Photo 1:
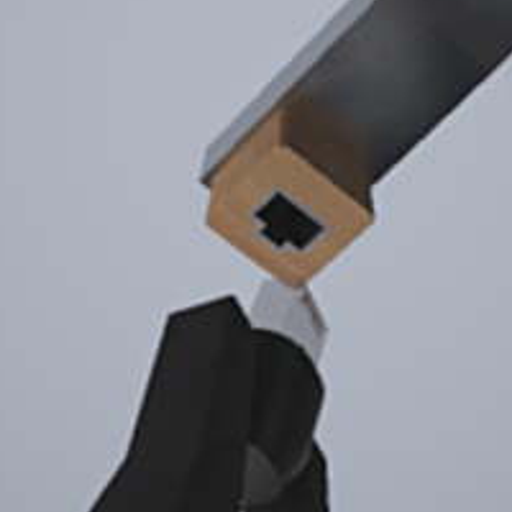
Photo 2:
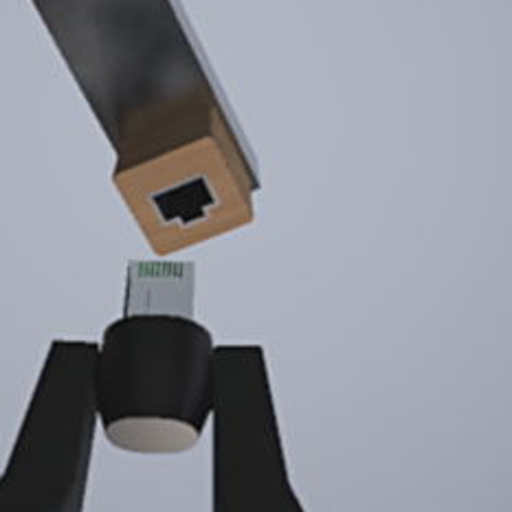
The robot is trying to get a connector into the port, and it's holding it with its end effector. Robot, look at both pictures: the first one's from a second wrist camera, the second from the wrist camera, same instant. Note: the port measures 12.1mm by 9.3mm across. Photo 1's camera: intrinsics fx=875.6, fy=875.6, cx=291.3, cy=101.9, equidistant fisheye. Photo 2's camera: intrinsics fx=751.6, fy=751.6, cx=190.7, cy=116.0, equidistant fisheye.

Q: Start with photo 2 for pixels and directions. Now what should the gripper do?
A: Tilt the connector's back end 14° to the near side, pivoting on its tip. Roll it 26° counterclockwise, as seen from its back end. Move the connector 3 mm right and 3 mm to the far side. Then slide it straight in.
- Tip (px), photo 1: (296, 305)
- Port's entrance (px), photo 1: (289, 221)
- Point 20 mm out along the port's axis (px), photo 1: (287, 281)
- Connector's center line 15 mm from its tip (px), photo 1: (271, 372)
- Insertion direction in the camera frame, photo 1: [0.02, -0.39, 0.92]
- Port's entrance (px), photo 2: (183, 199)
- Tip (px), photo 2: (162, 272)
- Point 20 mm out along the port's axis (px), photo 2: (180, 249)
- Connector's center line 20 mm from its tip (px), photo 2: (156, 364)
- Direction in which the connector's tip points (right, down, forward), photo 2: [0.02, -0.60, 0.80]
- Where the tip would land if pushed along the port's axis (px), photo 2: (169, 186)
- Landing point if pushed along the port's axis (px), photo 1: (298, 203)
